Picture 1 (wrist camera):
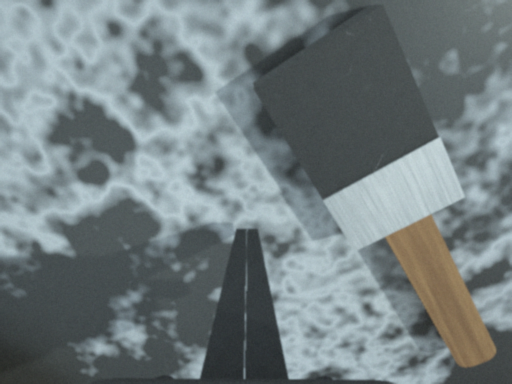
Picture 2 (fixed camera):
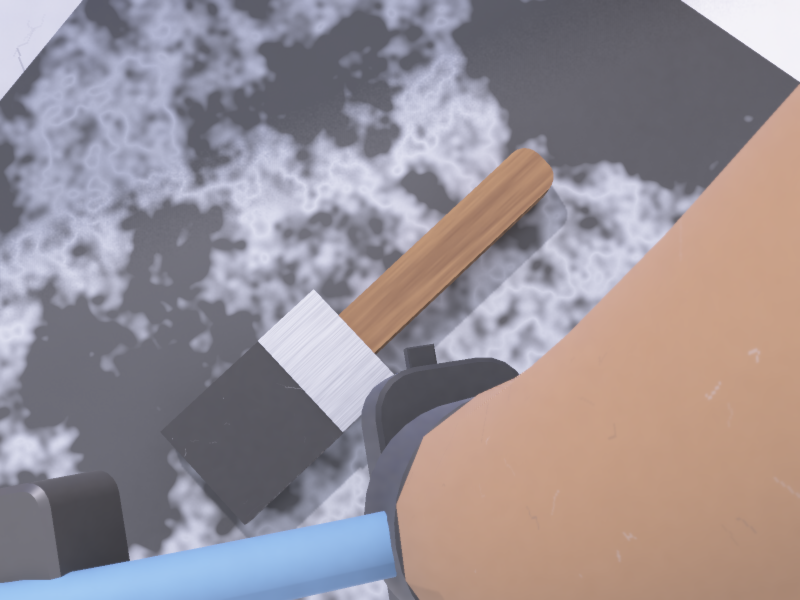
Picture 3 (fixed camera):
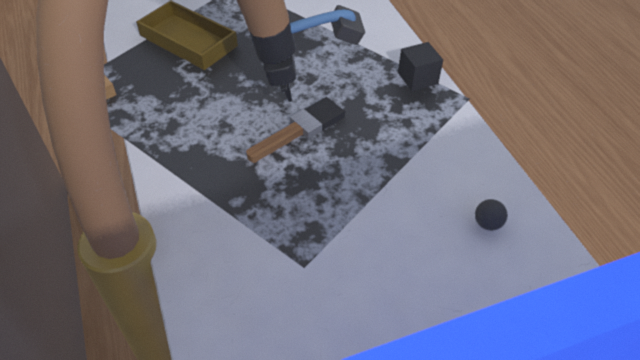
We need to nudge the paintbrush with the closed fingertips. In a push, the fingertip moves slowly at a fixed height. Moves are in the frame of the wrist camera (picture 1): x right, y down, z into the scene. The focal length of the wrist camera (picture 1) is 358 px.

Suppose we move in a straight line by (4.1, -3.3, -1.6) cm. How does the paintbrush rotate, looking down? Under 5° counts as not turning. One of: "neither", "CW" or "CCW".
CW
